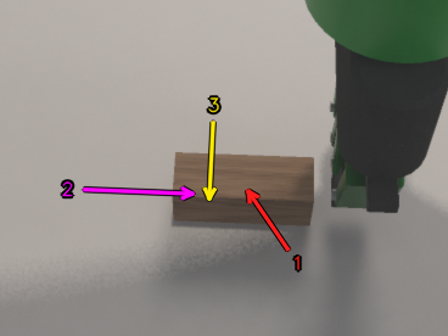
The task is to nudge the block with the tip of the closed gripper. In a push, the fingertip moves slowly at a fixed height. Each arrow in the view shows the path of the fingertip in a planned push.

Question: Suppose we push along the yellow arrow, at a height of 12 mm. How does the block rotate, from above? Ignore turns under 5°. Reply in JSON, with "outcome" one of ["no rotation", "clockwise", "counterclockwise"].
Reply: {"outcome": "counterclockwise"}
